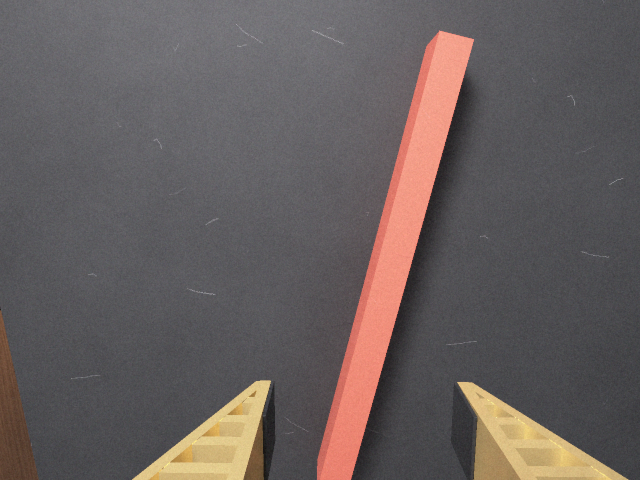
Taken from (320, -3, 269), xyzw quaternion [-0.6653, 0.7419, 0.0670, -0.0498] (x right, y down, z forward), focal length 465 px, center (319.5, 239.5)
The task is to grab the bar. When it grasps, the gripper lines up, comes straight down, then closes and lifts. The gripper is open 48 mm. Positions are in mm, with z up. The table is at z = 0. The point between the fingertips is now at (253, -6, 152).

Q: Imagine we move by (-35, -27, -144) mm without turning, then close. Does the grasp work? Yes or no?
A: No

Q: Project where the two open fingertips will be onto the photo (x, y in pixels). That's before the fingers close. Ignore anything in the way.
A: (354, 332) and (436, 332)

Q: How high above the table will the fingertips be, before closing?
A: 8 mm
